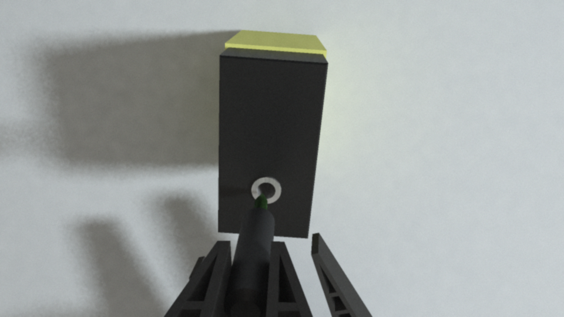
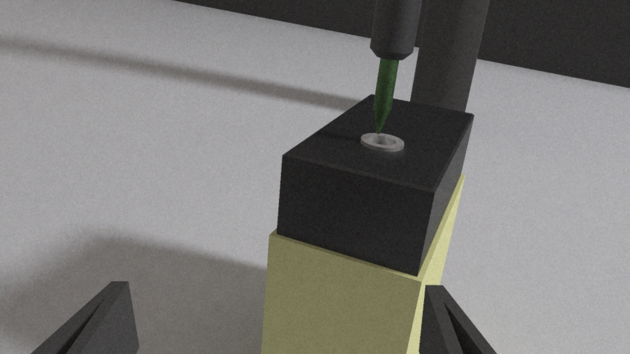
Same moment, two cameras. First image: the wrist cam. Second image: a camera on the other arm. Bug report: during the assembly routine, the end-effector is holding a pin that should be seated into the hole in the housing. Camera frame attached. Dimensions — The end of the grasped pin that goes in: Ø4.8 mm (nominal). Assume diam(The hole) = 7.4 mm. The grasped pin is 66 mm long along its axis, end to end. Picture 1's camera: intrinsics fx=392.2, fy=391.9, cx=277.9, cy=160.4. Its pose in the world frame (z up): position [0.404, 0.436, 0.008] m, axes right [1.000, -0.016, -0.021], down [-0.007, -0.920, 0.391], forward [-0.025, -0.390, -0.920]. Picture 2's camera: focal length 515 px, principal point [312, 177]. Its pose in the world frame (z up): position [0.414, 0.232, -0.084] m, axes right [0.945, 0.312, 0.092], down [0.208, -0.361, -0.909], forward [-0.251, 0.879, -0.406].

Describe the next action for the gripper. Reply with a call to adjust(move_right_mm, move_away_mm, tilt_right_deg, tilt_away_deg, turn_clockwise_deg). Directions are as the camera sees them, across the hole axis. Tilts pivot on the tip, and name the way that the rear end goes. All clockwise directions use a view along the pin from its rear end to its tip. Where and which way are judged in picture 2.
adjust(1.5, 0.2, 0, -3, 0)
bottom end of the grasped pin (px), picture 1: [262, 193]
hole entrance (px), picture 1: [266, 190]
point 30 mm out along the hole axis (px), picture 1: [261, 233]
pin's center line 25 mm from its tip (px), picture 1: [257, 226]
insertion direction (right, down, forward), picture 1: [0.02, -0.39, 0.92]
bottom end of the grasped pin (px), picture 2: [378, 133]
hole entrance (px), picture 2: [382, 140]
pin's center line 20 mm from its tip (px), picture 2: [389, 58]
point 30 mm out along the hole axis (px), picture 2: [400, 26]
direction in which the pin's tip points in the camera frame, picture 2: [-0.10, 0.92, 0.37]
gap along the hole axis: 0.17 cm
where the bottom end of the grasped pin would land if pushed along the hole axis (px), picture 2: [377, 139]
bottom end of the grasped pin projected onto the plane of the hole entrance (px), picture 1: [262, 191]

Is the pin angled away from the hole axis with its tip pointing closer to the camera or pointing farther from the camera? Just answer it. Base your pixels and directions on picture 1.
farther

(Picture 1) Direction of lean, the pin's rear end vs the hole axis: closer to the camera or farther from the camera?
closer
